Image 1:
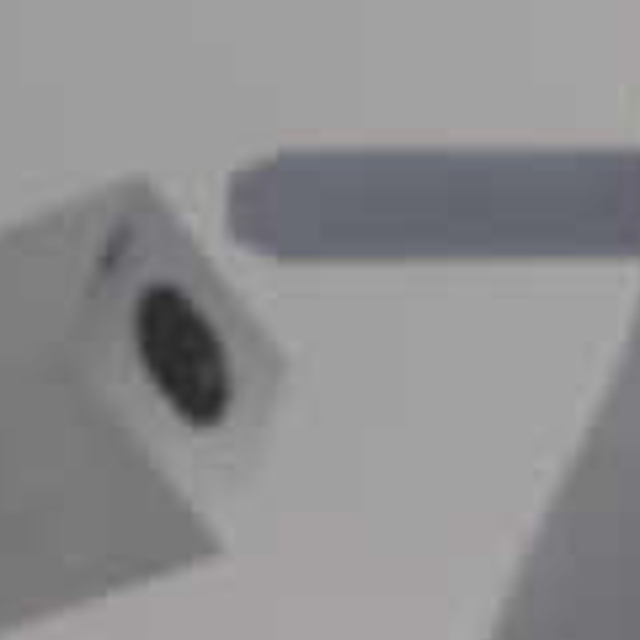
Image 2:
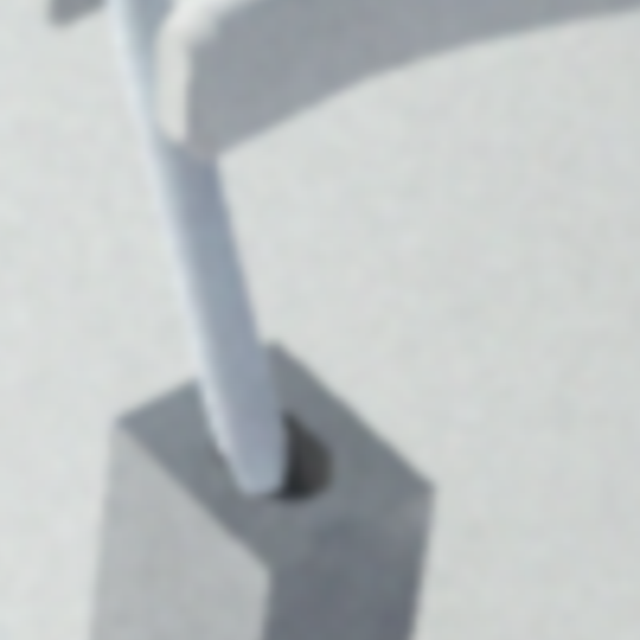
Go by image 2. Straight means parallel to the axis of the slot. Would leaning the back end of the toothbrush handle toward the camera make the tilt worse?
No

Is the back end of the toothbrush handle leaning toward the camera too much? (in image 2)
No

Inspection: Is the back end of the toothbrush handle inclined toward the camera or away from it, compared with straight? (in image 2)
The back end is inclined 18° away from the camera.

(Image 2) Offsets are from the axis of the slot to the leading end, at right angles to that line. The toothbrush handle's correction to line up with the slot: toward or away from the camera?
Away

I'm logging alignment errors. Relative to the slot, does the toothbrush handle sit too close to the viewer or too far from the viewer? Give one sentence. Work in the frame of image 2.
It sits too close to the viewer.

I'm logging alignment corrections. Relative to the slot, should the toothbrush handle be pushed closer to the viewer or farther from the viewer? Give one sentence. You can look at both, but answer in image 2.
It should be pushed farther from the viewer.

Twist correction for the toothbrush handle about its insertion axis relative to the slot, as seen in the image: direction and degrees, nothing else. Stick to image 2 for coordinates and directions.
counterclockwise 27°

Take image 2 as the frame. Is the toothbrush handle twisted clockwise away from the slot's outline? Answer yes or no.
Yes

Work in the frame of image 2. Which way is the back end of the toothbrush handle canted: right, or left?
It's canted left.

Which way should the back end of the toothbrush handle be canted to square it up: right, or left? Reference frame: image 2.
It should be canted right.
